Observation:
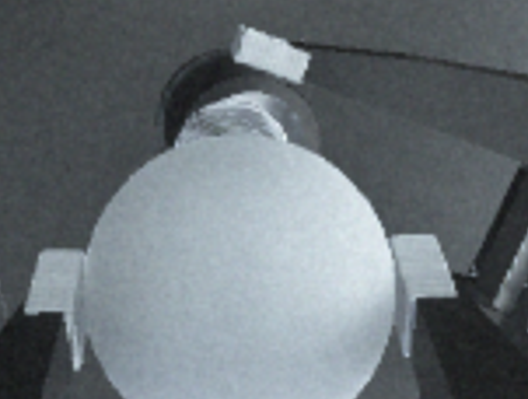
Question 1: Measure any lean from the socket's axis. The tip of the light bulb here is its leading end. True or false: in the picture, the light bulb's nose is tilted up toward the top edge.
True
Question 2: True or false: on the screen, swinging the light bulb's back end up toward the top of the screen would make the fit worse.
False
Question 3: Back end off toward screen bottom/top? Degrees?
Toward screen bottom, 8.2°
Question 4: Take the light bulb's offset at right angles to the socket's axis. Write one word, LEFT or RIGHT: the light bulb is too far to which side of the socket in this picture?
LEFT
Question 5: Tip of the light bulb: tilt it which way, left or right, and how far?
8.7° to the left
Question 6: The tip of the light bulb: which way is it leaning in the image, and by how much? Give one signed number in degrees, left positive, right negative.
-8.7°
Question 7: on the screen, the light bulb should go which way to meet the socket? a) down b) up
a
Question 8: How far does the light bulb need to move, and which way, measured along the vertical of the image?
2.5 mm toward the bottom
